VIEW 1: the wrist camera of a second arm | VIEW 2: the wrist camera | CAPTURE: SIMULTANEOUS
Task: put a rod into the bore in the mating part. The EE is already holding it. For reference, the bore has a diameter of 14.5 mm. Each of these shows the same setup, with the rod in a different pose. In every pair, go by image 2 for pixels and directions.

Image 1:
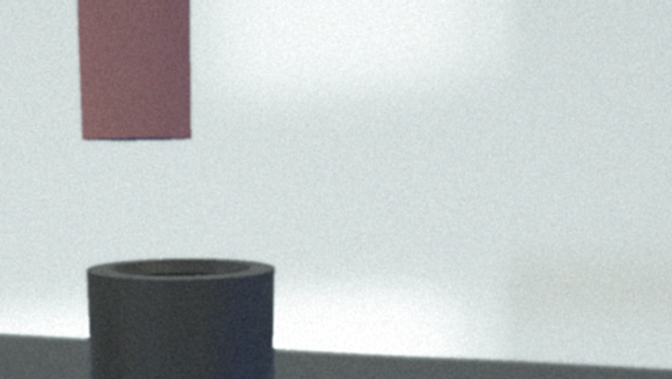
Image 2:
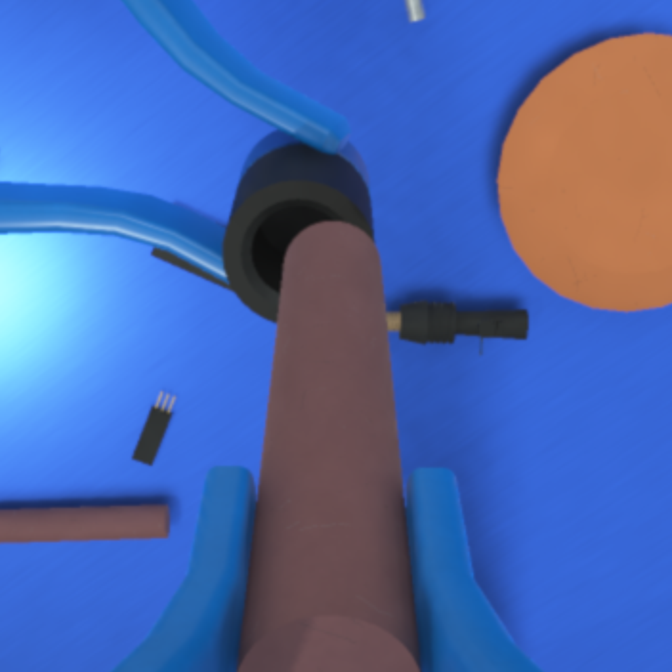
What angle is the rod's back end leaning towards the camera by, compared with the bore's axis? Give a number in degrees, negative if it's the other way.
0.0

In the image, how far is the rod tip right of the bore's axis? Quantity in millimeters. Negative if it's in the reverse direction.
+5

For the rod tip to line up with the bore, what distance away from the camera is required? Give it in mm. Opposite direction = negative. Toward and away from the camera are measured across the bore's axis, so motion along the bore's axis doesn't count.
+4

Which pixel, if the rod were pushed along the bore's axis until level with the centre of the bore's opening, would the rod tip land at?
[332, 234]

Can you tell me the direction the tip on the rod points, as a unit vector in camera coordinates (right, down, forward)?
[0.00, -0.43, 0.90]

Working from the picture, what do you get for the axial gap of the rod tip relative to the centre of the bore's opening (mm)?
15 mm

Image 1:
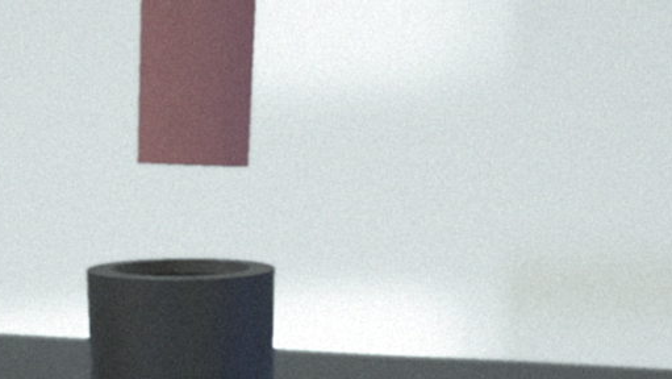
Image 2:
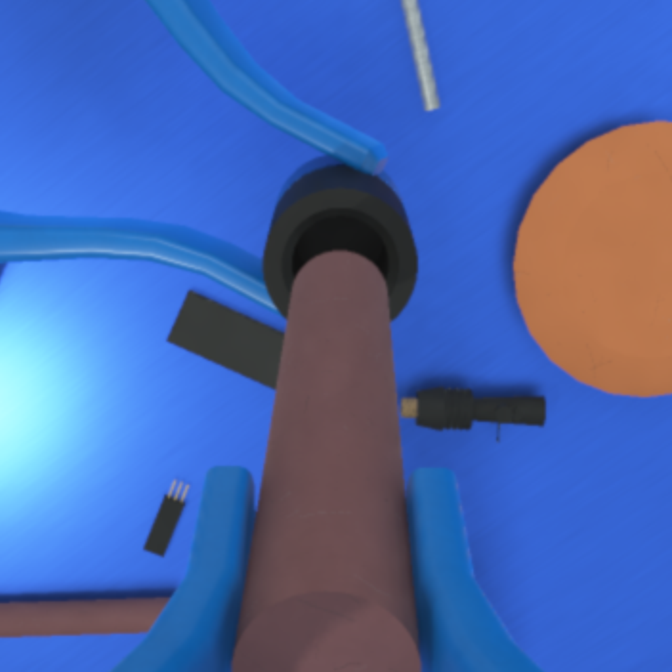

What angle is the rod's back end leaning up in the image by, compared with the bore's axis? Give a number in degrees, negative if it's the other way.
-2.5

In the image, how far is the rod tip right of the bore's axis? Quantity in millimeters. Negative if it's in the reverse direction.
0

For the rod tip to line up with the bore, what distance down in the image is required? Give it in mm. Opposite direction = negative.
-2

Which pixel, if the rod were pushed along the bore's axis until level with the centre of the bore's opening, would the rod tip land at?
[339, 277]

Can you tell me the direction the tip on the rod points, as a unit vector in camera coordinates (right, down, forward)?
[0.02, -0.37, 0.93]

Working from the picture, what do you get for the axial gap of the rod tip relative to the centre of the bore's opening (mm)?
12 mm
